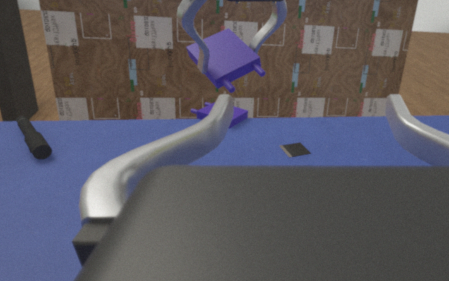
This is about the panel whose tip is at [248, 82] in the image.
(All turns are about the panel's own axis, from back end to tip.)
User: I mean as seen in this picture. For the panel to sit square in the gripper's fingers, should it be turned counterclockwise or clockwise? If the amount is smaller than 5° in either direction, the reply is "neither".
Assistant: clockwise

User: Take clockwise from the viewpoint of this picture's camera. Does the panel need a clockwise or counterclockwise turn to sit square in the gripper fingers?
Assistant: clockwise

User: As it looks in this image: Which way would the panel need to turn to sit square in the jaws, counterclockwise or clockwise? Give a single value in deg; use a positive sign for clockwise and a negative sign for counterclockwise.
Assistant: 22.1

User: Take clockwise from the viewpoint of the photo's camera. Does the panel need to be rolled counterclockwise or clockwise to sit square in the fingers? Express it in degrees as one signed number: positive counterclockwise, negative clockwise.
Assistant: -22.1

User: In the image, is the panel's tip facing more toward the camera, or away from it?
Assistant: toward
